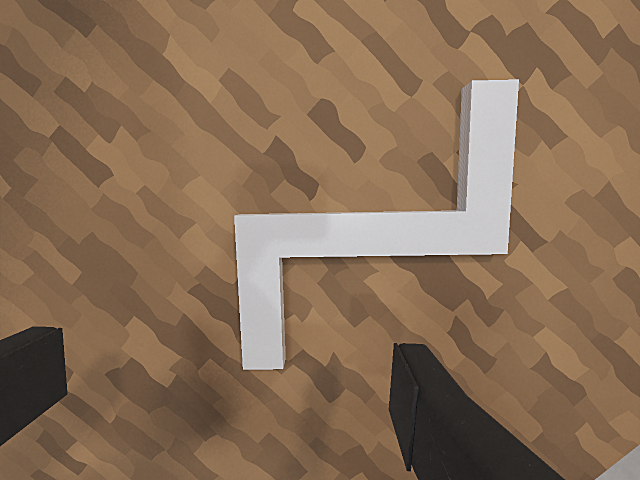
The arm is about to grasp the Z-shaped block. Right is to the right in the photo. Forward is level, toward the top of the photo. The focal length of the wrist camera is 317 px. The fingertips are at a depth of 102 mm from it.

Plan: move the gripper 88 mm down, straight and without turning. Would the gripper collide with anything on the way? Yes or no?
Yes

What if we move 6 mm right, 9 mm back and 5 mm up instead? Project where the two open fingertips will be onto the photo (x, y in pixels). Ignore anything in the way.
[75, 396] and [413, 413]

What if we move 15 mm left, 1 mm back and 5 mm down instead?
[33, 356] and [343, 370]
